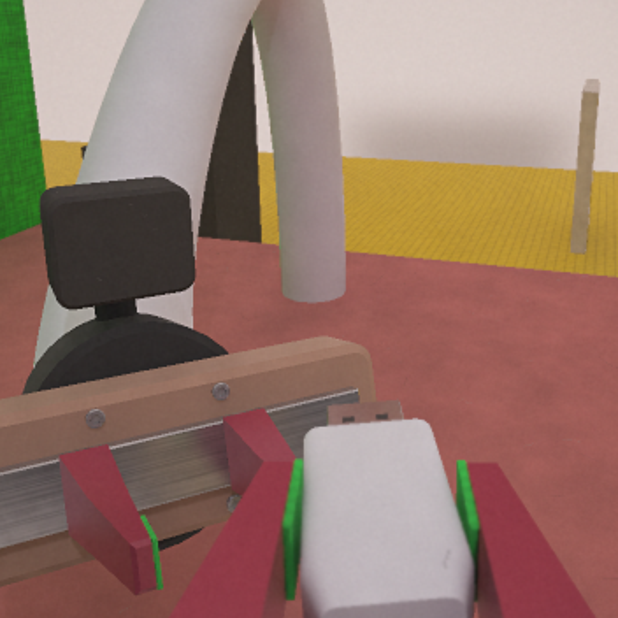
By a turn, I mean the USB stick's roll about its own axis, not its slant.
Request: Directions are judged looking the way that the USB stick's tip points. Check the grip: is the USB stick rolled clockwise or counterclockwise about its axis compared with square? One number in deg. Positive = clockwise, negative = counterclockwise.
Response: -3
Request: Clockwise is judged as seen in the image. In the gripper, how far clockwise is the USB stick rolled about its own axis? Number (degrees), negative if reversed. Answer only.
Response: -3
